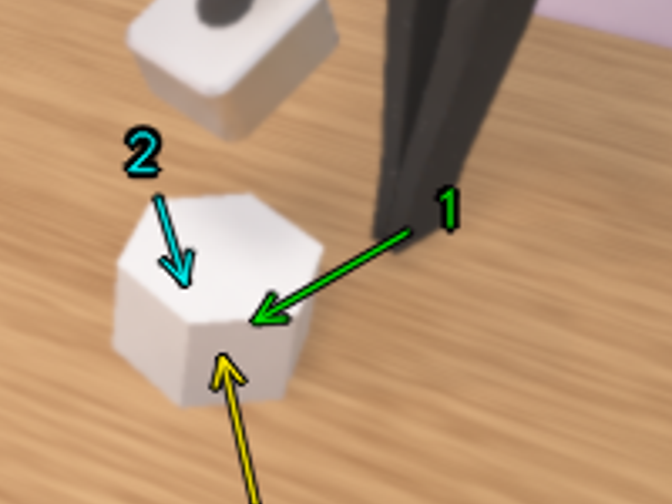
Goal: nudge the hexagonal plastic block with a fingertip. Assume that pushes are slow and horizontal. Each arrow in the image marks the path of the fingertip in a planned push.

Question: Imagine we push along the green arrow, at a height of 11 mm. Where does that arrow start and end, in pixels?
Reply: From [407, 232] to [255, 321]

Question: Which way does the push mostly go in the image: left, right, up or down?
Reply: left

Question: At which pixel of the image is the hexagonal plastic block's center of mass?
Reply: [215, 298]

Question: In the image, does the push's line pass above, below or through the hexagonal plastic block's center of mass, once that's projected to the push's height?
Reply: Below it

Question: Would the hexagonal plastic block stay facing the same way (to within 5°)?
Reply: No
